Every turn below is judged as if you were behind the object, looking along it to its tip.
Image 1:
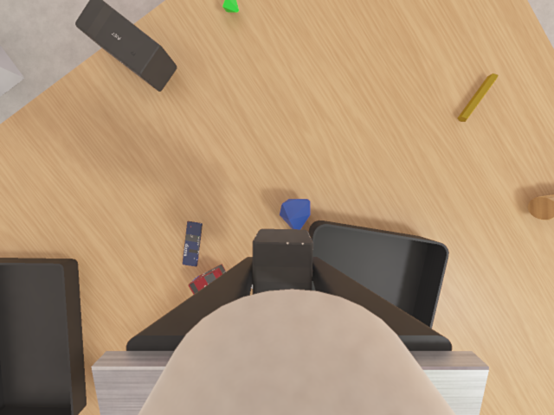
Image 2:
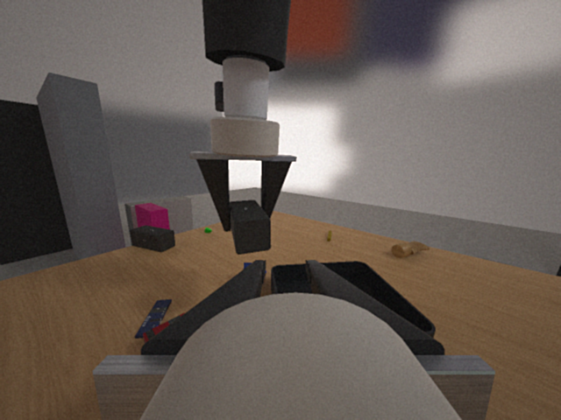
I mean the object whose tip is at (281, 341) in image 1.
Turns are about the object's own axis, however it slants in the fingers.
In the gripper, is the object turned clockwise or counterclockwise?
Clockwise
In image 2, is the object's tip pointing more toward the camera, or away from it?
Toward
